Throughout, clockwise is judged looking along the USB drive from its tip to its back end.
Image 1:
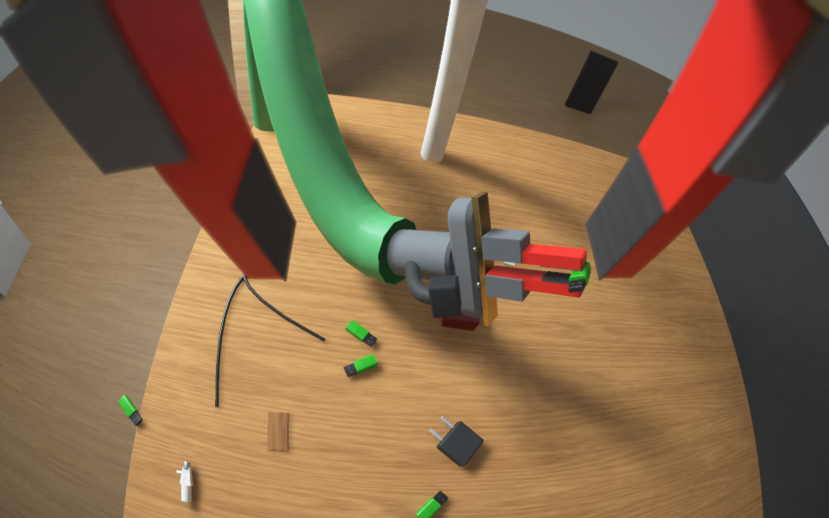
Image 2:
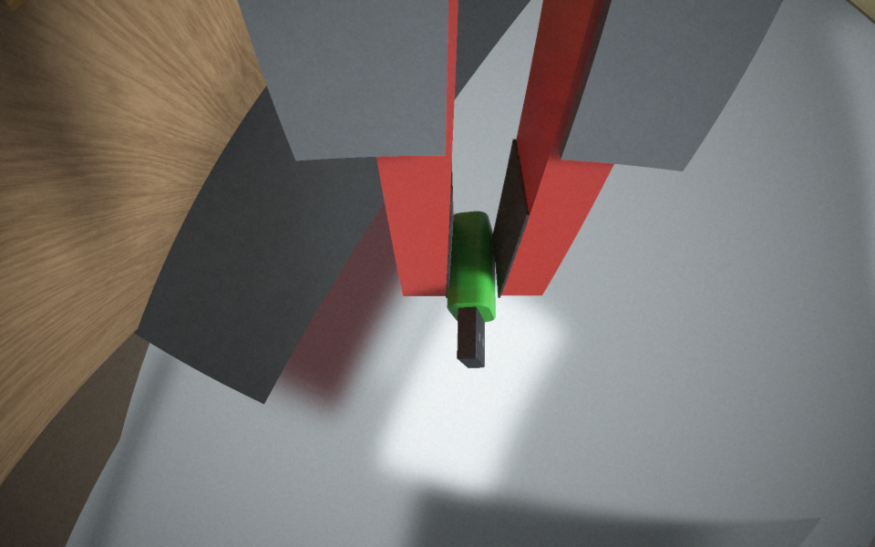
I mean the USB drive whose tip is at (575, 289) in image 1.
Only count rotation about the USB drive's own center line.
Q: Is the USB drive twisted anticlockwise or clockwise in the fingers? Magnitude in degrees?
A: anticlockwise, 15.5 deg
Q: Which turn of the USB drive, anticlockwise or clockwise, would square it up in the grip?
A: clockwise
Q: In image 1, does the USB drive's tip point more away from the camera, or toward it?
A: toward
